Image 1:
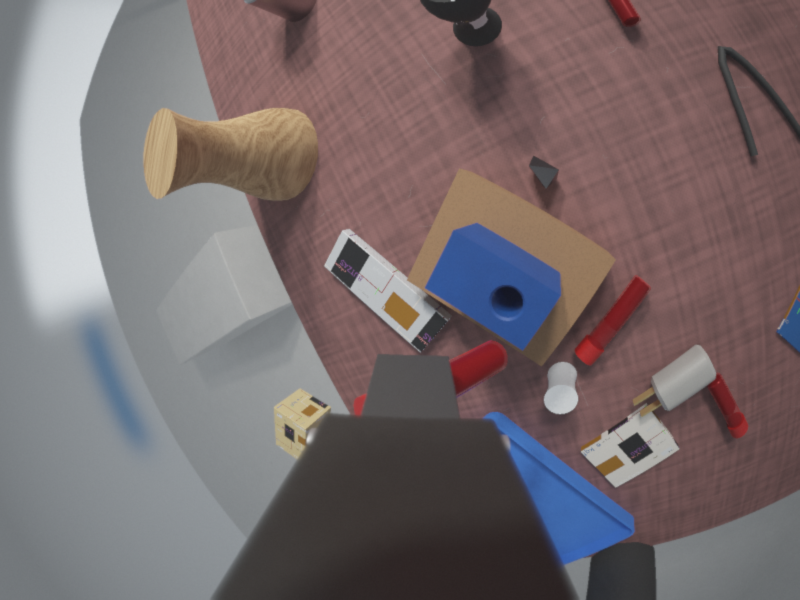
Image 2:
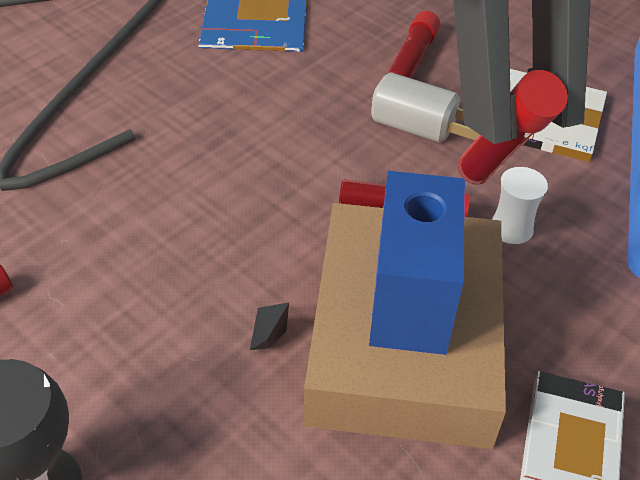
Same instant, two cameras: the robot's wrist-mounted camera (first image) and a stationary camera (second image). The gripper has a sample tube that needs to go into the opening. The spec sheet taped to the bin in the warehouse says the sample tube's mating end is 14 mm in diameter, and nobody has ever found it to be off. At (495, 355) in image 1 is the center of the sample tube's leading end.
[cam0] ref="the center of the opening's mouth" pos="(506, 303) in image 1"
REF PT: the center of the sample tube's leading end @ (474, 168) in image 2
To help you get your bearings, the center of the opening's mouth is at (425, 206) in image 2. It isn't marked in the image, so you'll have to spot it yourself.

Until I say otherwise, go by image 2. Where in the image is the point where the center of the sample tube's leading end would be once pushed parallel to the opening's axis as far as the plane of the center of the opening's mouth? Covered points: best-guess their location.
(467, 197)
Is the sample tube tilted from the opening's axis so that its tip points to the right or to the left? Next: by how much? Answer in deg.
14° left
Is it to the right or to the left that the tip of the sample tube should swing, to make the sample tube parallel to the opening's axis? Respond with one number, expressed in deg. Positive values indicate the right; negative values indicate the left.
14
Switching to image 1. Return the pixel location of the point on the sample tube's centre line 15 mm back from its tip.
(473, 367)
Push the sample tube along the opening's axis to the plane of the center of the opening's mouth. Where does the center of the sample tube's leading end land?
(502, 340)
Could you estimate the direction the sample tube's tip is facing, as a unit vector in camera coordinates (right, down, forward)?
[0.78, -0.21, 0.59]
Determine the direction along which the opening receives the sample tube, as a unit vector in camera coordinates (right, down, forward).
[0.44, -0.28, 0.86]
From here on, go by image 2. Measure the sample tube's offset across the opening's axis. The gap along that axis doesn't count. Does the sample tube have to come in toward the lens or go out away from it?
in
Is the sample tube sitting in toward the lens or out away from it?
out
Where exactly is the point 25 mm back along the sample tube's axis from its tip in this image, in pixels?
(497, 143)
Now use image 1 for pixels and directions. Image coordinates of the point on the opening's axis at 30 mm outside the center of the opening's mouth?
(494, 327)
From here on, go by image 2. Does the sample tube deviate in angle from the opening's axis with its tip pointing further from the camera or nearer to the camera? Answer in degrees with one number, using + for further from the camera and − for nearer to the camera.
21
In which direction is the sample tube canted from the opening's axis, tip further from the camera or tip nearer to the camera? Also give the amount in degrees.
21° further
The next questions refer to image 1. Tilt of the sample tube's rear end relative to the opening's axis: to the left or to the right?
Left
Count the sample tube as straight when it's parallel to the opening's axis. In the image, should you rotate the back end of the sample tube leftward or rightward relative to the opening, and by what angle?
Rightward, 24°
